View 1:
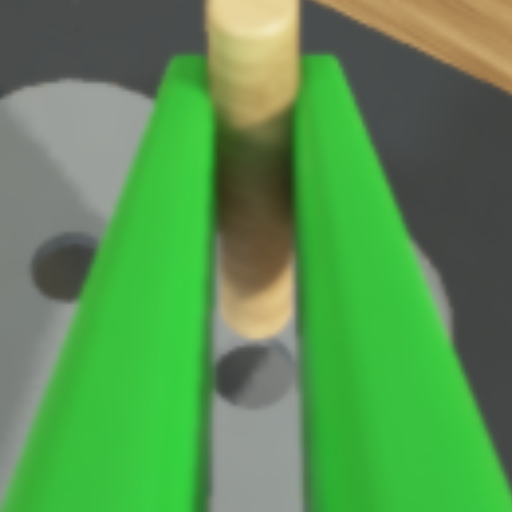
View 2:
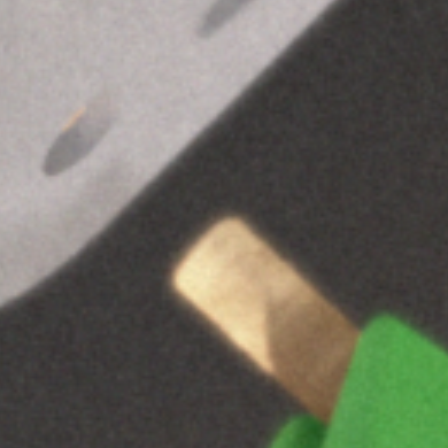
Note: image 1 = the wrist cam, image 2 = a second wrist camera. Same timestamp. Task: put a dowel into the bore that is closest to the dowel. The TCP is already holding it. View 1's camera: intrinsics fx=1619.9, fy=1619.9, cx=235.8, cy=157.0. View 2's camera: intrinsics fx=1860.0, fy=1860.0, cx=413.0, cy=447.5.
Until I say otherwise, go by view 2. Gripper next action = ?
It's lined up and straight, so slide it straight in.
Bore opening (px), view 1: (252, 370)
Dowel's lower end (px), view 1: (256, 309)
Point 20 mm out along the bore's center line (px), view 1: (249, 211)
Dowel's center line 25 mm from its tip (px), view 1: (253, 71)
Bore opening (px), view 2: (85, 131)
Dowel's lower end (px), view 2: (203, 248)
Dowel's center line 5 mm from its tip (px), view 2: (275, 316)
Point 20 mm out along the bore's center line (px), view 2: (375, 401)
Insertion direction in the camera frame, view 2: [-0.73, -0.68, 0.06]
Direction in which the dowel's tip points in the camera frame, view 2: [-0.73, -0.68, 0.06]
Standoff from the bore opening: 8 mm
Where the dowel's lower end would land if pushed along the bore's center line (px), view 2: (82, 136)
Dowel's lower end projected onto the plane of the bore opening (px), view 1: (257, 370)
